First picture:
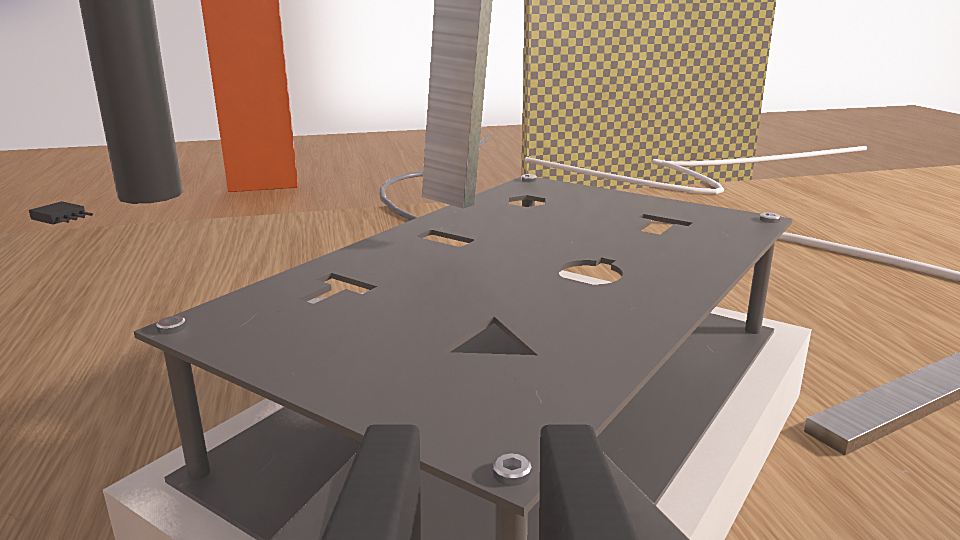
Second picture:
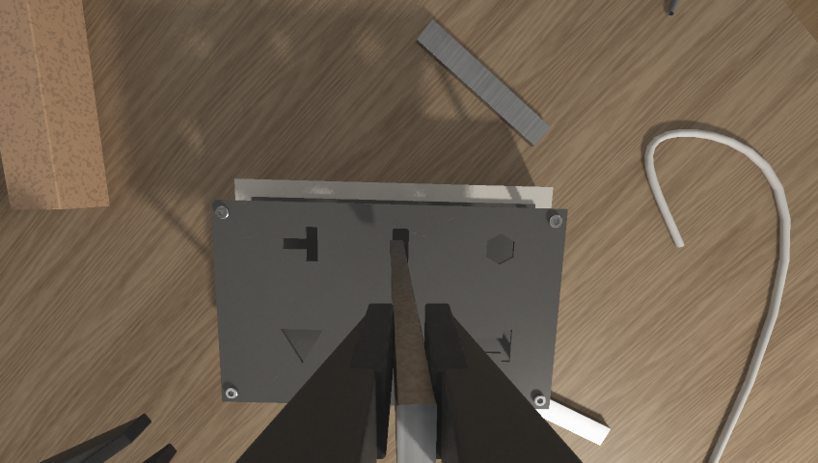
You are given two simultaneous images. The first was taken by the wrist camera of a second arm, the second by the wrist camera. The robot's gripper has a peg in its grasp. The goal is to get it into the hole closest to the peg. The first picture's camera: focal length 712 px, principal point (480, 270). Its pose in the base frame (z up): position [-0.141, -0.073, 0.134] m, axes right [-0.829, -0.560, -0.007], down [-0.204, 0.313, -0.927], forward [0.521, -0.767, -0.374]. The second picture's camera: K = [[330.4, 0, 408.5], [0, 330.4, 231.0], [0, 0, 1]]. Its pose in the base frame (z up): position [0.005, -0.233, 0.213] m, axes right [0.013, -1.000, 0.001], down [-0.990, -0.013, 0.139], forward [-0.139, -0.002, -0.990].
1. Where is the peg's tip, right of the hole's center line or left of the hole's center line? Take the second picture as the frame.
Left
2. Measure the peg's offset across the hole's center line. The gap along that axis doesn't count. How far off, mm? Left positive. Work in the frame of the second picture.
1.3 mm
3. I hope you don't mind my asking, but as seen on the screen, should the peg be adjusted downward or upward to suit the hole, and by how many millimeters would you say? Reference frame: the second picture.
Upward, 2.2 mm
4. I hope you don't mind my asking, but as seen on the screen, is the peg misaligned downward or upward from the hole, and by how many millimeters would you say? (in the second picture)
Downward, 2.2 mm
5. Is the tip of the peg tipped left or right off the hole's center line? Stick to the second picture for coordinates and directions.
Left
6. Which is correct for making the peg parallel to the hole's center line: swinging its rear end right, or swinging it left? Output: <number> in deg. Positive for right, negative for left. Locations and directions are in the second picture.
-4
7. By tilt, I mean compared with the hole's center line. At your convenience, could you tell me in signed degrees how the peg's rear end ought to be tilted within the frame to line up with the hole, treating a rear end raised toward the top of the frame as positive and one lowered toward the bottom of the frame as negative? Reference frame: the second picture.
+4°
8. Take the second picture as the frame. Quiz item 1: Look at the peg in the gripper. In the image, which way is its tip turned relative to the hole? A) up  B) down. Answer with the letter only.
A
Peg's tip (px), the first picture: (447, 200)
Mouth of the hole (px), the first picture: (445, 238)
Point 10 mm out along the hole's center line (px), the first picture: (444, 204)
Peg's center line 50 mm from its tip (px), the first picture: (462, 12)
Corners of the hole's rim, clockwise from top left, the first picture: (414, 236), (430, 229), (476, 239), (460, 247)
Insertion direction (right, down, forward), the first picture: [0.01, 0.93, 0.37]
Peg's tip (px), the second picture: (396, 256)
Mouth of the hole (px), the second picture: (400, 246)
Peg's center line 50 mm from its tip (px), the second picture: (402, 309)
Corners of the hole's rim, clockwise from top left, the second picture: (392, 228), (409, 228), (408, 264), (391, 264)
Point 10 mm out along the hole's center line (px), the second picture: (399, 250)
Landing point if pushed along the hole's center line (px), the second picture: (397, 251)
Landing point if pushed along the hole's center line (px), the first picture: (448, 240)
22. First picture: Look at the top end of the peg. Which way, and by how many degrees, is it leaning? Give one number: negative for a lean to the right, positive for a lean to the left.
-6°
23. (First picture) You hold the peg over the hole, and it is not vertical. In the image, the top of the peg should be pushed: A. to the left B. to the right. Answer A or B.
A
